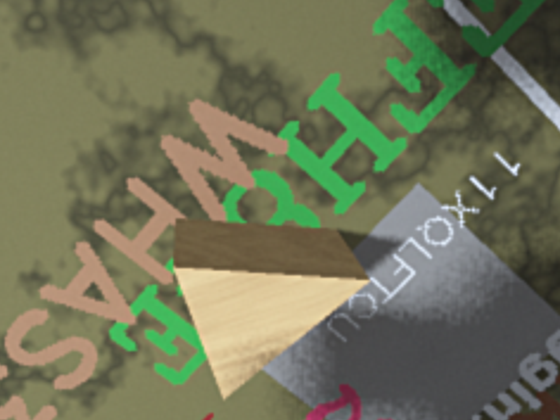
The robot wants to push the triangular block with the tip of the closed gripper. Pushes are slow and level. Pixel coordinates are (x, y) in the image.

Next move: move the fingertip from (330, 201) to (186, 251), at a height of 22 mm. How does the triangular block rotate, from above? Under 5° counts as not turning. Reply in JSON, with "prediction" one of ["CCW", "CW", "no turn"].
{"prediction": "CCW"}
